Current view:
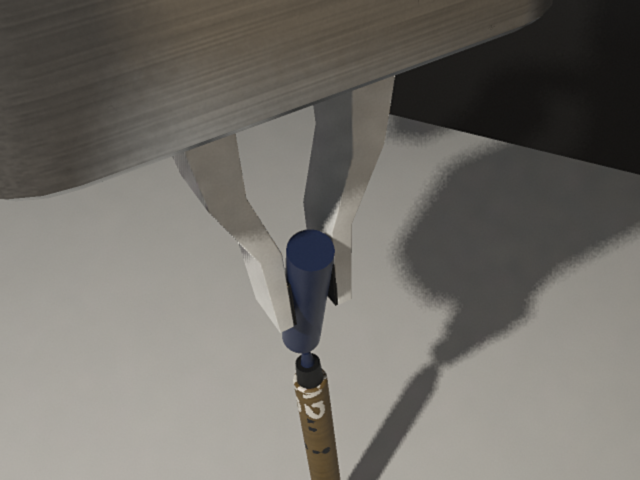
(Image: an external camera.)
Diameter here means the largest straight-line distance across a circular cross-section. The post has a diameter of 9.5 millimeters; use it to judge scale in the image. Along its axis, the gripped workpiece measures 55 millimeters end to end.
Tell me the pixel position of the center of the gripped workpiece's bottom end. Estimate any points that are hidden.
(301, 335)

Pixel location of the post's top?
(306, 351)

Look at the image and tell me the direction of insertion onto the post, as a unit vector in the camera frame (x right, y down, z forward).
[0.09, 0.75, 0.65]

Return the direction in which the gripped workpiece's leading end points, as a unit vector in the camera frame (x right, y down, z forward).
[-0.07, 0.52, 0.85]

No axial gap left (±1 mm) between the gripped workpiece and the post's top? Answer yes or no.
no

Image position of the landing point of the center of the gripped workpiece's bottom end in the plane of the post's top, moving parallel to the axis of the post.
(304, 355)

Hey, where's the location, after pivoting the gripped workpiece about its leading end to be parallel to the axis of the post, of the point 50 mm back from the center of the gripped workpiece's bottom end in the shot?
(282, 215)

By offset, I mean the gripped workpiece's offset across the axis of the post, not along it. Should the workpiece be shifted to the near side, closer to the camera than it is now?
No

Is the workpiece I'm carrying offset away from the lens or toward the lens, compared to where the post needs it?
It's offset toward the lens.

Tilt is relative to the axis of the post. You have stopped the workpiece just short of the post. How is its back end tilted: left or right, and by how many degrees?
Right, 6°

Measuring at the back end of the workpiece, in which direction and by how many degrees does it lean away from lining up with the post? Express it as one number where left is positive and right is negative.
-6°

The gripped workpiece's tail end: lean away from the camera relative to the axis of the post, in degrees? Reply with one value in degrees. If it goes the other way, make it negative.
-19

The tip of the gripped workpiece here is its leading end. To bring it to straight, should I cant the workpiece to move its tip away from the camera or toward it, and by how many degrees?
Tip toward the camera, 19°

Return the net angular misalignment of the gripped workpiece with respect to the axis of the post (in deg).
20°
